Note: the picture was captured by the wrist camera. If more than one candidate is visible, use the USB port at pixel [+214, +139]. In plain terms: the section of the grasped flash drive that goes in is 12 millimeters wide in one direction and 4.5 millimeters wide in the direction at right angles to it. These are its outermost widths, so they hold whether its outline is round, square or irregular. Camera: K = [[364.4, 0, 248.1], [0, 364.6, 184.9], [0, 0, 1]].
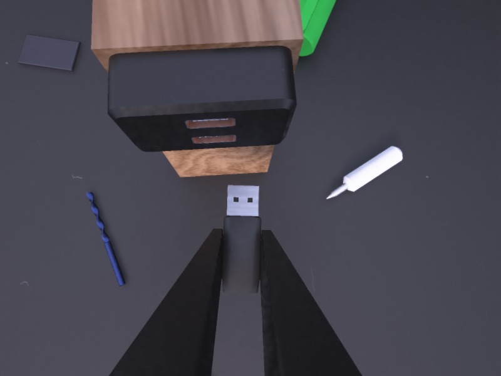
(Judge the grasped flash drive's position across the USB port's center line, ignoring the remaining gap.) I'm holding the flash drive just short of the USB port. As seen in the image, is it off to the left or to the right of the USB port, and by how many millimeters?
To the right, 9.1 mm
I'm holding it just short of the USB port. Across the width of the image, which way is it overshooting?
To the right.
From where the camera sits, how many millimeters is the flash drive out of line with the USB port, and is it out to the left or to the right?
9.1 mm, to the right
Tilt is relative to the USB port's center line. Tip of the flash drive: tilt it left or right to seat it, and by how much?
Left by 5°
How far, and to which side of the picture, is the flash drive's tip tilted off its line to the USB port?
5° to the right
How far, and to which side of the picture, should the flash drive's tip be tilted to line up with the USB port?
5° to the left
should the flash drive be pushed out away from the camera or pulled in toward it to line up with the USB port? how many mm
pulled in toward the camera, 30.4 mm
